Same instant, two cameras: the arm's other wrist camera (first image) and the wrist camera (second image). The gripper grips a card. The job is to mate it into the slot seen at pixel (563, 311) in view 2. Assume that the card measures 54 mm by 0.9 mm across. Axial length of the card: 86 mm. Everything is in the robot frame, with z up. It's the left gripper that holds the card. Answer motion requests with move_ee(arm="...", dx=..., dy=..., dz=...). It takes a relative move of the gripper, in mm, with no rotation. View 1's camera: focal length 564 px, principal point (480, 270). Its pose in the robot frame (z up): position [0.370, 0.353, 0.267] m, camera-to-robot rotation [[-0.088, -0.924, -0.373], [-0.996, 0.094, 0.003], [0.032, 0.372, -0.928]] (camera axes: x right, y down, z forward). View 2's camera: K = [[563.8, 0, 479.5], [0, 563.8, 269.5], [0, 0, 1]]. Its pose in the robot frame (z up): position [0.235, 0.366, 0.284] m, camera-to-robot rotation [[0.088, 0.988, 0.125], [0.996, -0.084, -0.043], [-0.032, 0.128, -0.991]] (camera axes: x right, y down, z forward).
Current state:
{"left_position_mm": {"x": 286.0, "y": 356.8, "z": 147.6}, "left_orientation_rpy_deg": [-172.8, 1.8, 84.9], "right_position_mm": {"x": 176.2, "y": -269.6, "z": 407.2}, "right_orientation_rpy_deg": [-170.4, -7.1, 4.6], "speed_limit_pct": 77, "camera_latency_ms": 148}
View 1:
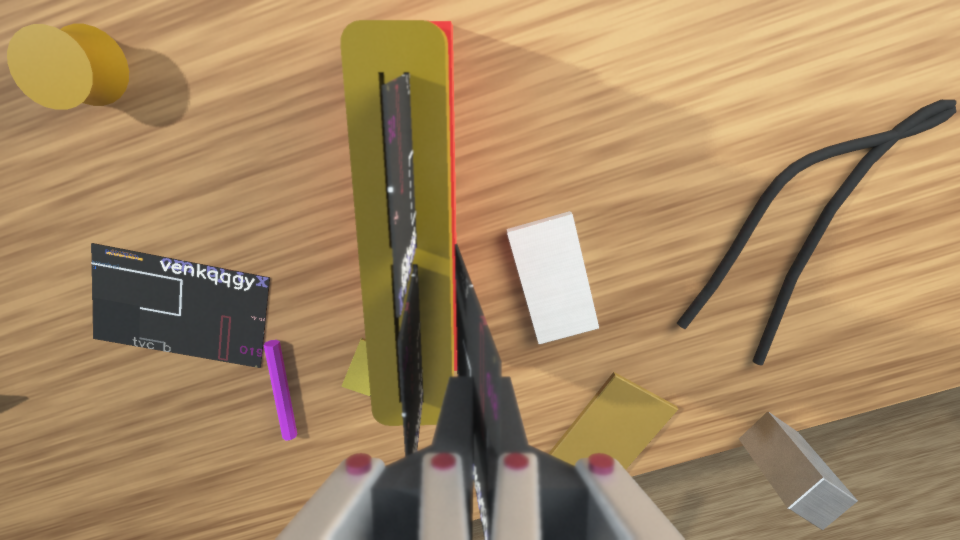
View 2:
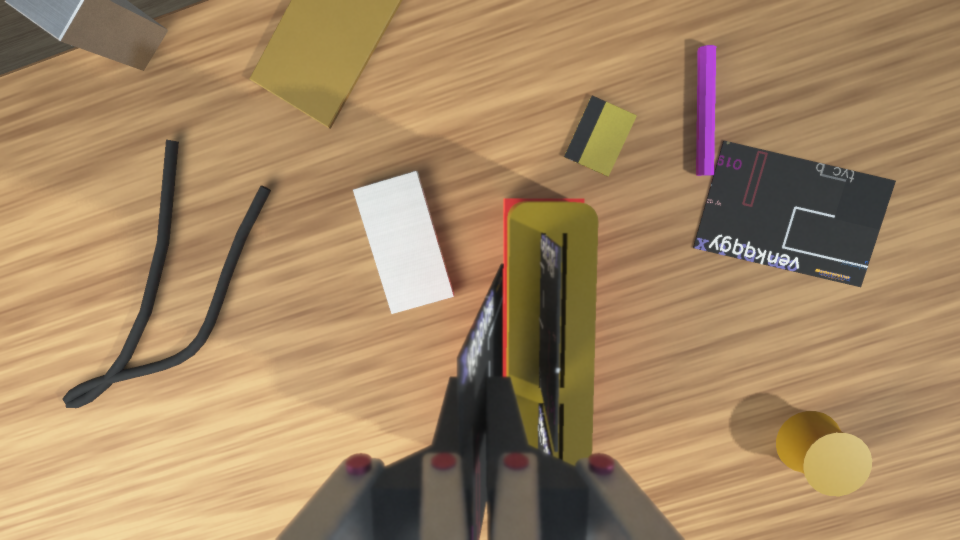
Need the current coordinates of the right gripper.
{"x": 176.2, "y": -269.6, "z": 407.2}

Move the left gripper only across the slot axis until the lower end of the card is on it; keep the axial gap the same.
move_ee(arm="left", dx=-7.1, dy=21.9, dz=0.0)

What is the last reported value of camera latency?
148 ms
